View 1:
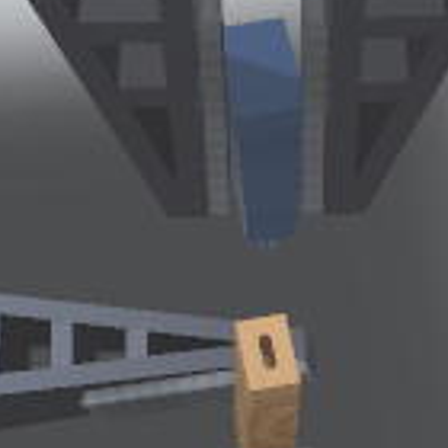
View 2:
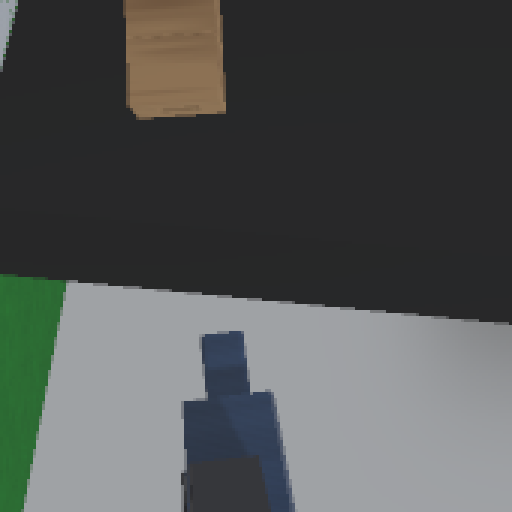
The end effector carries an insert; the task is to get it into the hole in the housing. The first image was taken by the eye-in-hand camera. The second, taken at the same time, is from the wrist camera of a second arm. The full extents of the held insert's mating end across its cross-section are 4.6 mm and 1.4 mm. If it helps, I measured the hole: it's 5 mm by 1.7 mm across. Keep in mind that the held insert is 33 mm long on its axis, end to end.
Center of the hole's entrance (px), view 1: x=267, y=351
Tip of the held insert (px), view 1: x=264, y=237
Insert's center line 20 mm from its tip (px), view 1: x=262, y=138
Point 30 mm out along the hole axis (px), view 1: x=272, y=240
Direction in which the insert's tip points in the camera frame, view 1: [0.01, 0.57, 0.82]
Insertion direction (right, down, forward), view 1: [-0.02, 0.52, 0.86]
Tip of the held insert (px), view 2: x=221, y=333
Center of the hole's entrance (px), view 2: x=177, y=109
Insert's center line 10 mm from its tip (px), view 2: x=232, y=433
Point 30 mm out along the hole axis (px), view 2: x=189, y=394
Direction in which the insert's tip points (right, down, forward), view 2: [-0.11, -0.93, 0.35]
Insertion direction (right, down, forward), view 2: [-0.04, -0.94, 0.33]
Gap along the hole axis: 24 mm
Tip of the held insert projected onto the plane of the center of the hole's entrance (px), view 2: x=210, y=107
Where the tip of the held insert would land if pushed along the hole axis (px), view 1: x=261, y=327
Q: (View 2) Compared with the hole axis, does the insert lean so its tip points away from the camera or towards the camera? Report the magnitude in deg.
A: 1.4° away
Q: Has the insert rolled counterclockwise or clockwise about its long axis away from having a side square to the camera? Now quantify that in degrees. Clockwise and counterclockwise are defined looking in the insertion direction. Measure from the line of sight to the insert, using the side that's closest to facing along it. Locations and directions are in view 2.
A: Unclear from this view: somewhere between 11.0° clockwise and 22.0° counterclockwise. I'd look again from closer, or from another side.
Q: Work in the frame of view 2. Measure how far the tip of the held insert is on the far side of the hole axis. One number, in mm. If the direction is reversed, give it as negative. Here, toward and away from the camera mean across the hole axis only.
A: -1
